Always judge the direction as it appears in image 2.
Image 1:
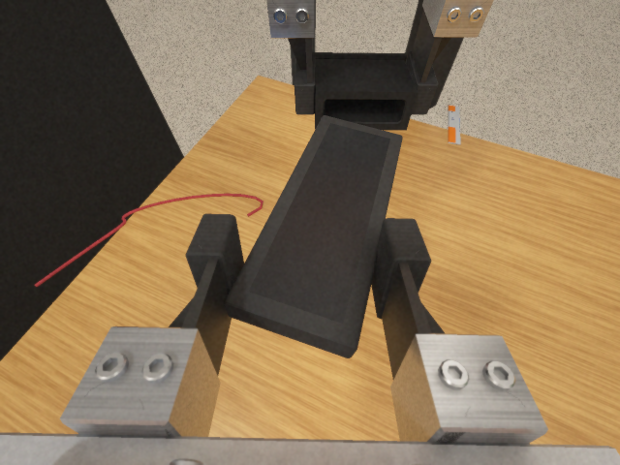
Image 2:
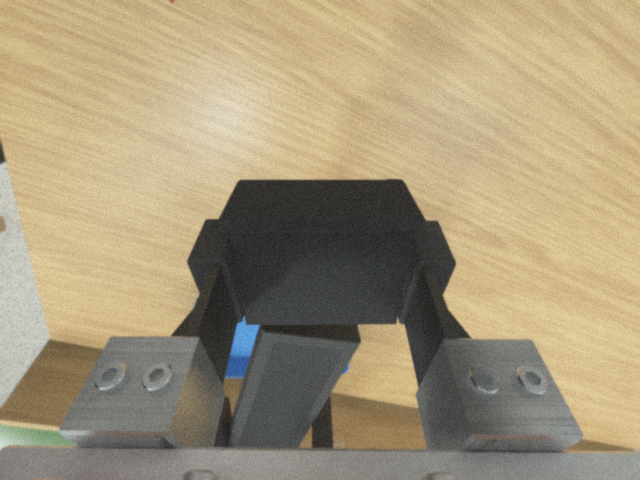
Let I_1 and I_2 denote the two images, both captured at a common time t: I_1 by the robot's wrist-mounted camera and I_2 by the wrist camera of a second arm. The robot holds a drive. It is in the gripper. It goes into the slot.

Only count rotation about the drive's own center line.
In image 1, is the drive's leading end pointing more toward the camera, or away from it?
away

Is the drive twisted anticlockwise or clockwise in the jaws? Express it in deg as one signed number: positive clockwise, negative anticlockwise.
-4

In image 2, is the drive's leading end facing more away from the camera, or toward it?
toward
